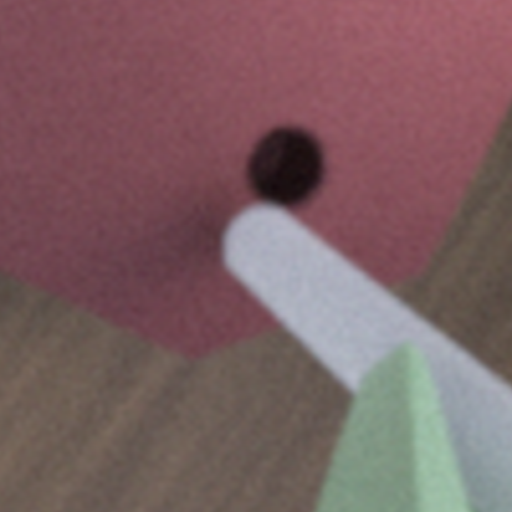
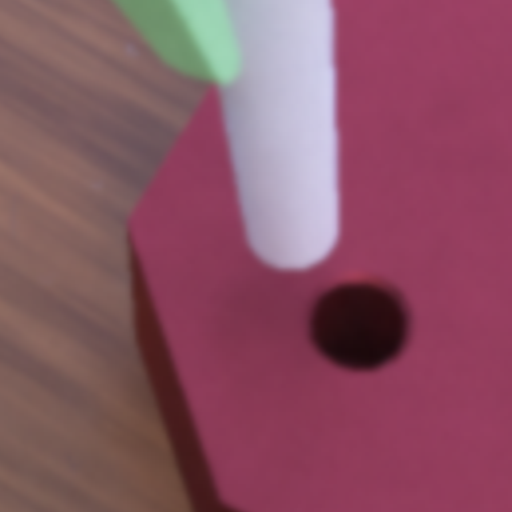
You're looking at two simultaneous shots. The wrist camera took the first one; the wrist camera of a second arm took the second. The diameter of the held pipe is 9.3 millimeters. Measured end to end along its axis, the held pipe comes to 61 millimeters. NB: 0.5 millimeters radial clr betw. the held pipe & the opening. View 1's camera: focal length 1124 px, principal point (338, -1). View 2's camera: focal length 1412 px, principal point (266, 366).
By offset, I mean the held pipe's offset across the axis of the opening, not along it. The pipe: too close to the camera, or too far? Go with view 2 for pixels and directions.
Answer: Too far
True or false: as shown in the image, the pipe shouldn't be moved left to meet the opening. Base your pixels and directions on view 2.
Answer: True
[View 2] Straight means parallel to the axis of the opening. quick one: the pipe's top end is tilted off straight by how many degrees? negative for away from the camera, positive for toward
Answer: +9°
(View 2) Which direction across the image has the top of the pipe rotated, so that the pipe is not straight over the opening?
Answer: Left
